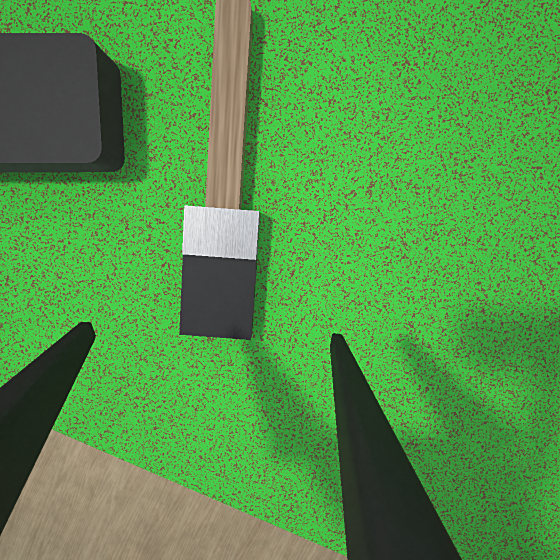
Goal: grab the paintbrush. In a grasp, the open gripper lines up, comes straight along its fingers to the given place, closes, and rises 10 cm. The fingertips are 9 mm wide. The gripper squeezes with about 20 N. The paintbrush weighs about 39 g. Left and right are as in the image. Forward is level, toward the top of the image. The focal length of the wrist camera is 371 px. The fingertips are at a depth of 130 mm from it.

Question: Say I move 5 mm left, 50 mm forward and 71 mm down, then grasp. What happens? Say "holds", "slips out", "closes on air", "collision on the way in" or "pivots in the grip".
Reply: closes on air

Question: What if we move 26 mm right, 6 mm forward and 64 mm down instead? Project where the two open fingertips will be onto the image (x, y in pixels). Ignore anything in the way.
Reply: (204, 286) and (364, 294)

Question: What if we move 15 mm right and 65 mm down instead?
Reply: (184, 298) and (342, 305)

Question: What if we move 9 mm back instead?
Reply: (95, 355) and (330, 365)

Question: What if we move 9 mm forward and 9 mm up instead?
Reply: (78, 310) and (334, 321)
